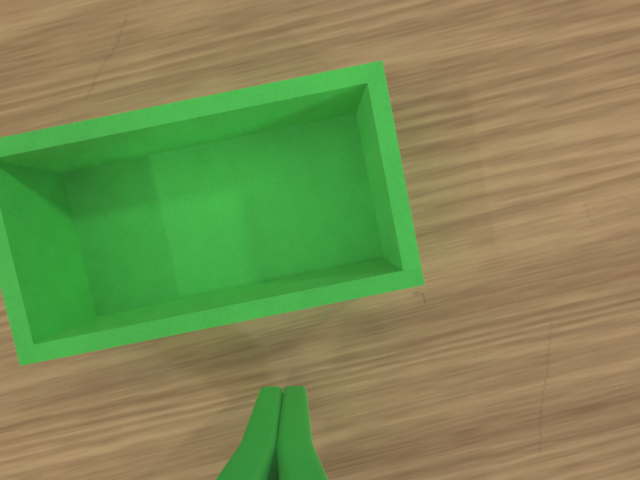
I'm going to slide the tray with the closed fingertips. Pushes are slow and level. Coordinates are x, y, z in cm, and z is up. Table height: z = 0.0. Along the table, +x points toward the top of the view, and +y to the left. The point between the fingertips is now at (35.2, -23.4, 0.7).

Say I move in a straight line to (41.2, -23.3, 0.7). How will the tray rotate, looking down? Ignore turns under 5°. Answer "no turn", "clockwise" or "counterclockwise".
counterclockwise

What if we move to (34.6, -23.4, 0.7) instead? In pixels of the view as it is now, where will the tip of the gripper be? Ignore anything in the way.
(283, 432)

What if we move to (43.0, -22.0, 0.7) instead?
(229, 123)
